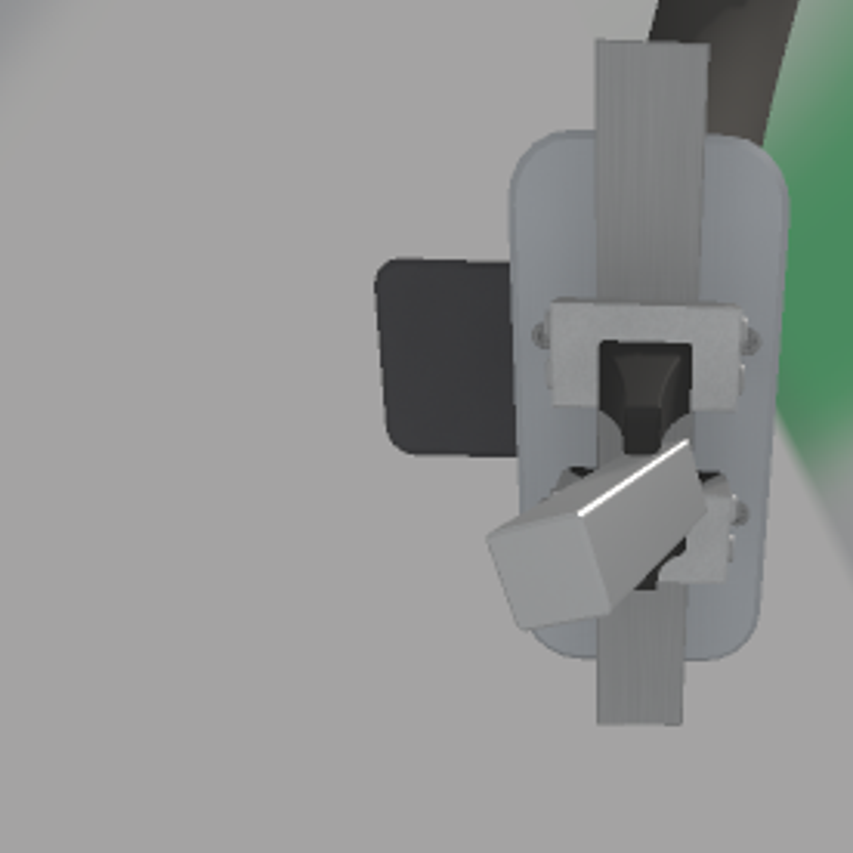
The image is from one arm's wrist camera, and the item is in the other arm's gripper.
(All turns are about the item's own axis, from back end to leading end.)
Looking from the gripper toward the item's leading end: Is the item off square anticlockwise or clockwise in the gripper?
clockwise

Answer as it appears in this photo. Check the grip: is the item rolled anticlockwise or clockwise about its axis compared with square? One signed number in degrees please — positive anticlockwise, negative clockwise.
19

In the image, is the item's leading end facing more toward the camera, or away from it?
toward
